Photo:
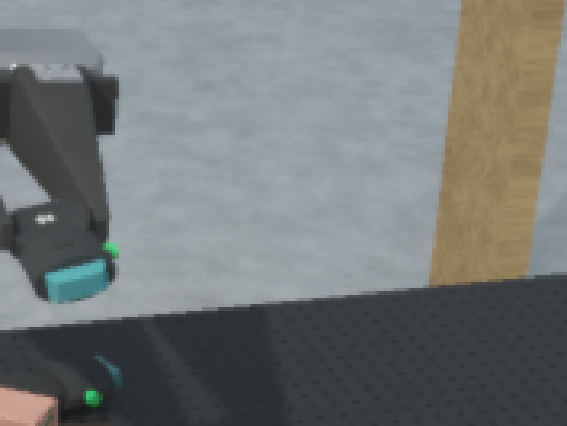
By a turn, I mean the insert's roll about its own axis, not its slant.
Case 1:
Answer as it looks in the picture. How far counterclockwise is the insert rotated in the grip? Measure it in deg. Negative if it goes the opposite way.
14
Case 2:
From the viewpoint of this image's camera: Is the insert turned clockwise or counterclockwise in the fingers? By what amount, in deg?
14° counterclockwise
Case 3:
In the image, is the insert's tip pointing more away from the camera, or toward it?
Toward
